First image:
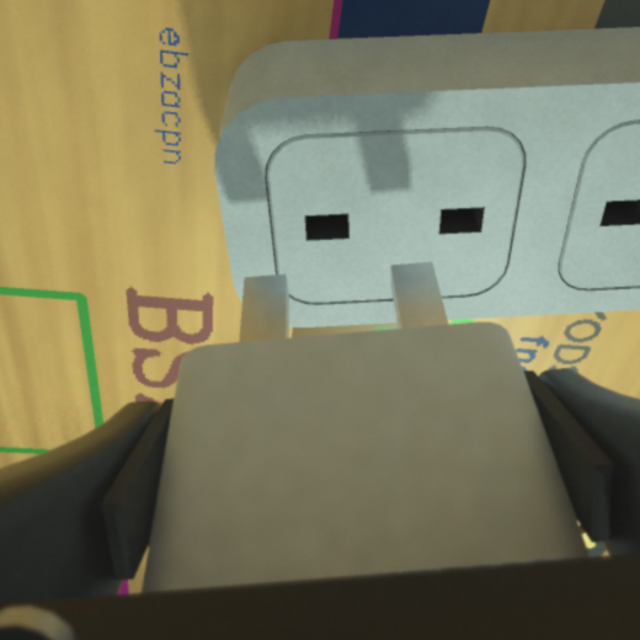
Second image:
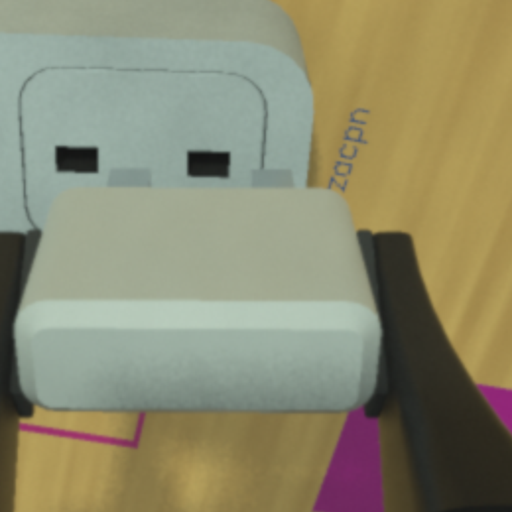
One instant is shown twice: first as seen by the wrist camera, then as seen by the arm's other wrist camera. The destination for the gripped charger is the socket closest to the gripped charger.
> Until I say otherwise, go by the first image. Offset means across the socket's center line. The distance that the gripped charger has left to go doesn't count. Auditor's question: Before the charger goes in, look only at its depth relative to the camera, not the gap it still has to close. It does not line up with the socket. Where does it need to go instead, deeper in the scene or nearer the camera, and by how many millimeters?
Nearer the camera, 1 mm
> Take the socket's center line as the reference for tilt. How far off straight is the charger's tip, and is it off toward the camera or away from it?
2.8°, toward the camera
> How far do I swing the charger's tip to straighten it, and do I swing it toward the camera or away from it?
2.8°, away from the camera
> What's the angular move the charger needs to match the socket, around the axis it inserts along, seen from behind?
2.1 degrees clockwise
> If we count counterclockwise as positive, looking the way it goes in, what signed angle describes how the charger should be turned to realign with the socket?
-2.1°
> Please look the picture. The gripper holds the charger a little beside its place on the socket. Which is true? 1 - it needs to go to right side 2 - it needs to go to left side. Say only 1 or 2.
1
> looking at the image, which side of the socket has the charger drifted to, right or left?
left
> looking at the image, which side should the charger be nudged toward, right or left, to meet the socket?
right
